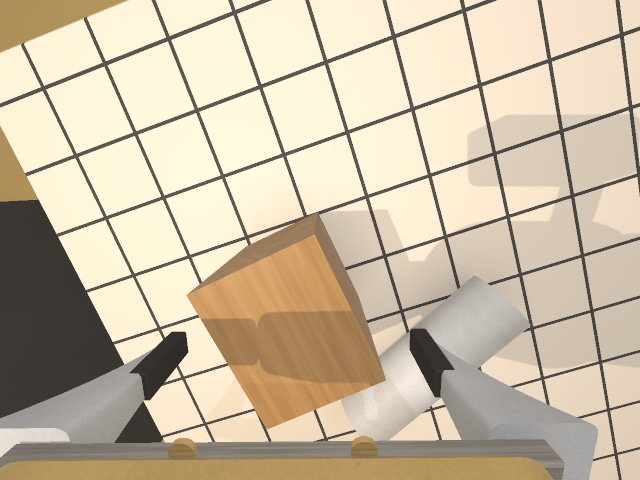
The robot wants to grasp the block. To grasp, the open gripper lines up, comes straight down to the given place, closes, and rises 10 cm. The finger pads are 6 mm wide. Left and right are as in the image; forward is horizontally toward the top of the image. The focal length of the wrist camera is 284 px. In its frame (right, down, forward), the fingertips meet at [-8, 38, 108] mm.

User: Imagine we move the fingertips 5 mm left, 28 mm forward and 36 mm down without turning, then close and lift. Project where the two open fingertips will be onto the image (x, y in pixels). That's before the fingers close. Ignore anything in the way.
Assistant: [207, 248] and [380, 245]

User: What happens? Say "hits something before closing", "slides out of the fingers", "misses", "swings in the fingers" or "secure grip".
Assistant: slides out of the fingers

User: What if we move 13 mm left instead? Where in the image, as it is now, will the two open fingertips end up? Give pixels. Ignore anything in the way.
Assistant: [153, 341] and [374, 339]

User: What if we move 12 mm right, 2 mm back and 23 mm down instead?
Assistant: [237, 318] and [420, 316]

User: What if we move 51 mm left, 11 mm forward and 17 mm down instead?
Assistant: [86, 297] and [280, 294]
